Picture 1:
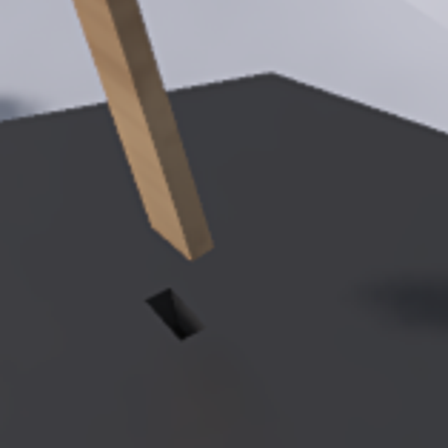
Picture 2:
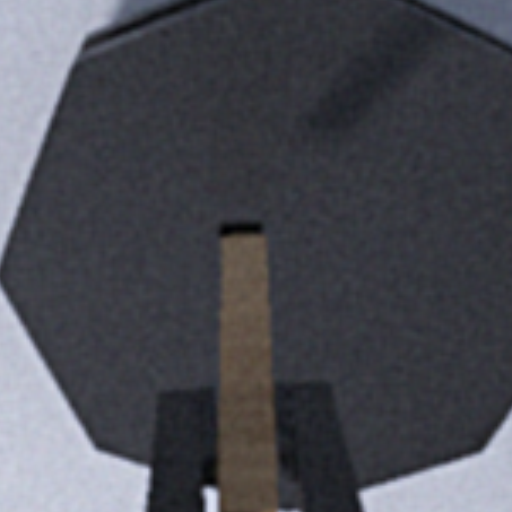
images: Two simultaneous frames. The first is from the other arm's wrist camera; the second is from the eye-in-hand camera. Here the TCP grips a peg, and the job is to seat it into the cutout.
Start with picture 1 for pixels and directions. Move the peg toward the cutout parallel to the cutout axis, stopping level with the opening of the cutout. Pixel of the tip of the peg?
[197, 305]
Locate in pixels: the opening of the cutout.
[175, 313]
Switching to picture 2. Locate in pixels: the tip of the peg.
[244, 242]
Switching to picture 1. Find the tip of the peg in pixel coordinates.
[182, 236]
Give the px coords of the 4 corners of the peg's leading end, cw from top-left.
[151, 226], [173, 212], [214, 247], [192, 261]
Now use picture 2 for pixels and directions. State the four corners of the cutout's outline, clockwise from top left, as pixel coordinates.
[219, 222], [262, 222], [261, 238], [219, 238]
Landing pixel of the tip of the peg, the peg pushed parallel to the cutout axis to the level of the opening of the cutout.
[243, 217]
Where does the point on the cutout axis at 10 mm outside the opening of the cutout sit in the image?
[241, 251]
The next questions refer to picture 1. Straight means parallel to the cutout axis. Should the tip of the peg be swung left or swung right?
It should be swung left.
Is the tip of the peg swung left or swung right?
It's swung right.
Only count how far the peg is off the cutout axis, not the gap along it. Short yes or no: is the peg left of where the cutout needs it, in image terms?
No
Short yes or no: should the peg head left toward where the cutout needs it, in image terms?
Yes
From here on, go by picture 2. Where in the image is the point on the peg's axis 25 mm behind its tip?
[245, 313]
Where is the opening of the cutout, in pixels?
[240, 230]
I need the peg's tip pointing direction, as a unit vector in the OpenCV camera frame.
[0.00, -0.60, 0.80]
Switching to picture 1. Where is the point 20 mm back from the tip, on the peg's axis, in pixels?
[140, 110]
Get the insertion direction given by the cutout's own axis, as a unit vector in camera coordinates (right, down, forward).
[0.04, 0.67, 0.74]
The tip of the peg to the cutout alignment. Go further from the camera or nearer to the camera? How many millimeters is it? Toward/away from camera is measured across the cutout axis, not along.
0.6 mm nearer
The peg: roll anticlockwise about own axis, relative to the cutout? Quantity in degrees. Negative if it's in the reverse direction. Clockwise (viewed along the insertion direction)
4
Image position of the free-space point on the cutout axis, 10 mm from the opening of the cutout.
[161, 257]
